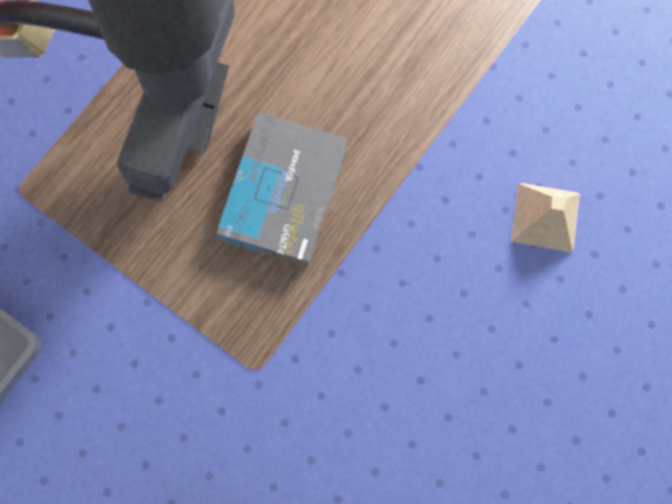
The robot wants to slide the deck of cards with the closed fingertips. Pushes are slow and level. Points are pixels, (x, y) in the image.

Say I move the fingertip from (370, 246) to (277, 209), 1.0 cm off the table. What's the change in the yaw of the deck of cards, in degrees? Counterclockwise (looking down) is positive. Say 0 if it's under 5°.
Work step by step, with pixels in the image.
In the image, it goes mostly left.
The center of mass is at (282, 189).
The push's line passes below the center of mass.
Pushing left, below the center of mass, turns it clockwise.
Answer: -22
